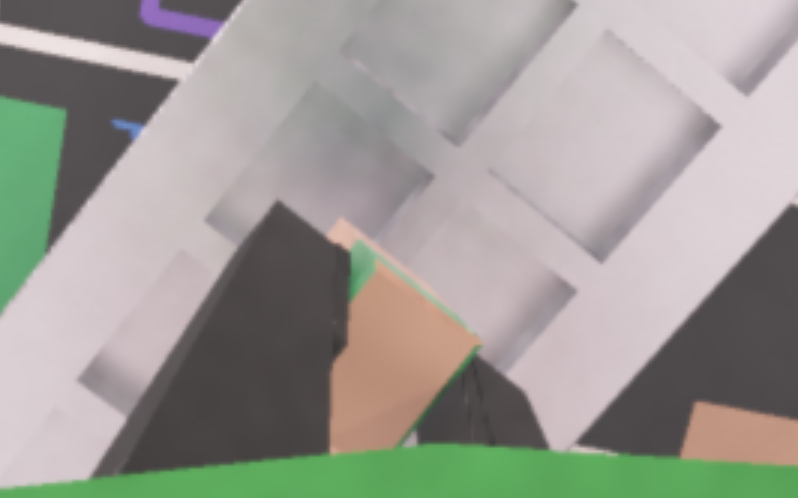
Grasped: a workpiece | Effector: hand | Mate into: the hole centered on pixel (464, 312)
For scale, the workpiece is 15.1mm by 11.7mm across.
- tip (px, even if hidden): (340, 309)
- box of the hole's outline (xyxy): [350, 198, 578, 421]
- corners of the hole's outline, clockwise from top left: (463, 198), (578, 291), (464, 421), (350, 333)
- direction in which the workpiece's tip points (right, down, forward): [-0.11, -0.16, 0.98]
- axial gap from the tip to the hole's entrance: 27.8 mm
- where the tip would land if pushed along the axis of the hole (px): (343, 243)
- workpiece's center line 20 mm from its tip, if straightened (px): (336, 371)

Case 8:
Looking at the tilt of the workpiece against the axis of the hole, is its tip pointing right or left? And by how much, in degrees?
7° left

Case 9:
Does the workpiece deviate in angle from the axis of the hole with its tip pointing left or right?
left

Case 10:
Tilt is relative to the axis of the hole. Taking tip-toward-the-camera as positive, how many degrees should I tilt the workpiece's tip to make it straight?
6 degrees

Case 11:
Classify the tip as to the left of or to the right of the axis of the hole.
left

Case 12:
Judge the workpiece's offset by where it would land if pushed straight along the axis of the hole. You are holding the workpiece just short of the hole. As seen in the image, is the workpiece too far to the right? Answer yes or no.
No

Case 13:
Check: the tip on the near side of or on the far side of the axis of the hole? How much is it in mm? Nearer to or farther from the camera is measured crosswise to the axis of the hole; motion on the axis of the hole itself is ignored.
10.0 mm to the near side
